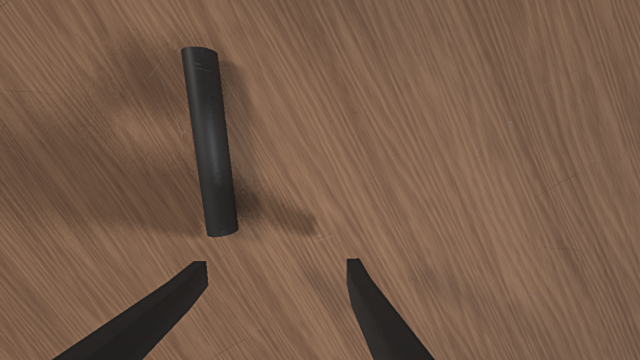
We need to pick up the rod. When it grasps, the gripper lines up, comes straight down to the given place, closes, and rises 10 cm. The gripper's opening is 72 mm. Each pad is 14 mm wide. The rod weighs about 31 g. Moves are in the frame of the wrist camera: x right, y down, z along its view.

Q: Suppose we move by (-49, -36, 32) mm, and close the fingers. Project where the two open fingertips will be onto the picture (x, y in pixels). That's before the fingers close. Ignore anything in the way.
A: (157, 198) and (267, 196)

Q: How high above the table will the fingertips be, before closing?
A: 10 mm

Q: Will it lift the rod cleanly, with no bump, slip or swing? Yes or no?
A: Yes
